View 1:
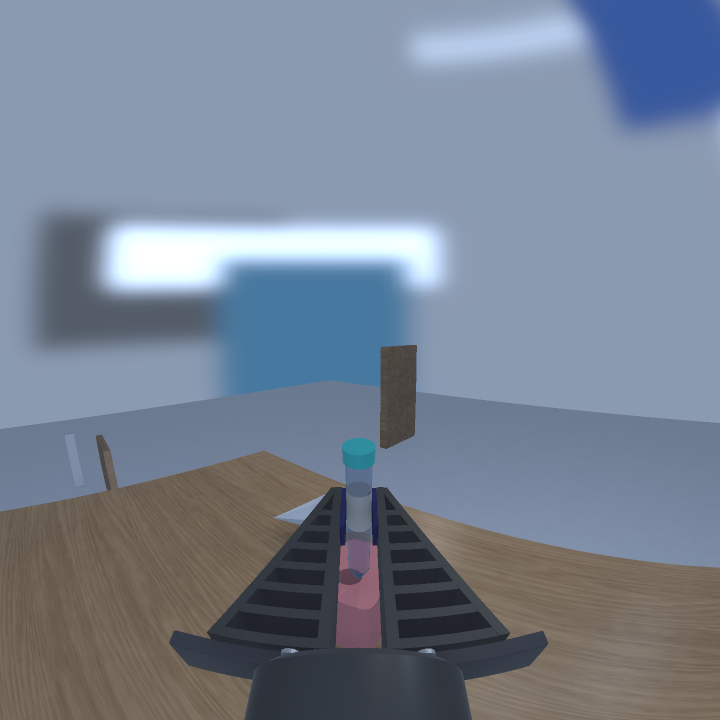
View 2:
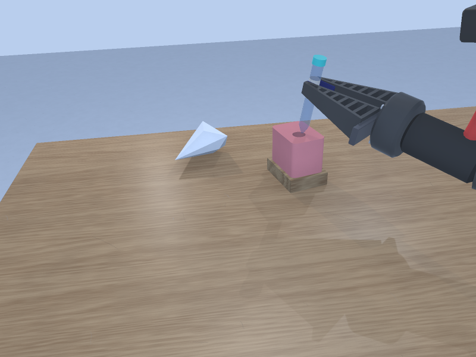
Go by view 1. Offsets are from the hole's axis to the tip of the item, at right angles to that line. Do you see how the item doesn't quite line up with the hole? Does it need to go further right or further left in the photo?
It needs to go further left.
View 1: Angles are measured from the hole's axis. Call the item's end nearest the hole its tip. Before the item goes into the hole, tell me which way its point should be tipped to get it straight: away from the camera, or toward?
Toward
